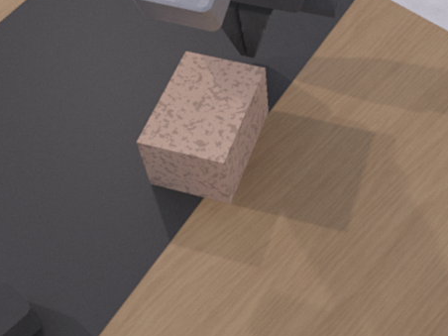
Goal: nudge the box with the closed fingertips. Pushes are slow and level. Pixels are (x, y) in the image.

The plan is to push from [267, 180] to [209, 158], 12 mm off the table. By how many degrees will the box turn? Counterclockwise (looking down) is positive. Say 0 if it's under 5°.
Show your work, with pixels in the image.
In the image, it goes mostly left.
The center of mass is at [207, 125]. Projected to the push's height, it's at [209, 135].
The push's line passes below the center of mass.
Pushing left, below the center of mass, turns it clockwise.
Answer: -20
